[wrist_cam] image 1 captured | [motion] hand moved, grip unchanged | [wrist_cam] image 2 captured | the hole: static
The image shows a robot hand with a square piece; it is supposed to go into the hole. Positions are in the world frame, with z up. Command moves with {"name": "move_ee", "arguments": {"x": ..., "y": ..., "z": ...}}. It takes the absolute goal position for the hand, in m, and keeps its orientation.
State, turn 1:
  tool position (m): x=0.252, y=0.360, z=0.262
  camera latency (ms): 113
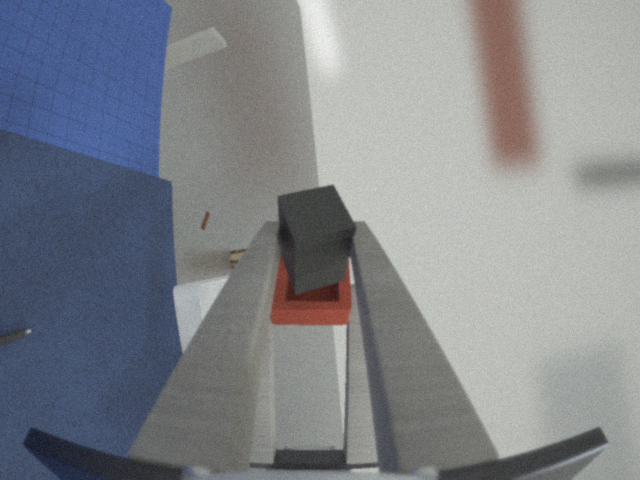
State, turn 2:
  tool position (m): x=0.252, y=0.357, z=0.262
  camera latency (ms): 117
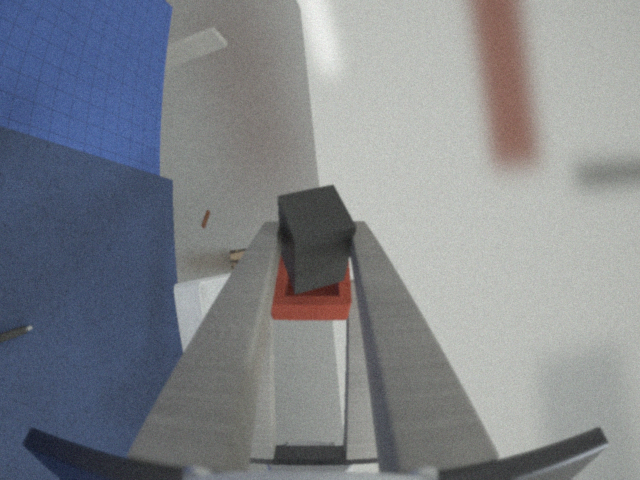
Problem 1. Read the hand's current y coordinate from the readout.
0.357
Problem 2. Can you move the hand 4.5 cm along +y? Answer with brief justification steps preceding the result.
Now at x=0.252, y=0.357, z=0.262
Move by x=0.000, y=0.045, z=0.000
x: 0.252 + 0.000 = 0.252
y: 0.357 + 0.045 = 0.402
z: 0.262 + 0.000 = 0.262
So: {"name": "move_ee", "arguments": {"x": 0.252, "y": 0.402, "z": 0.262}}
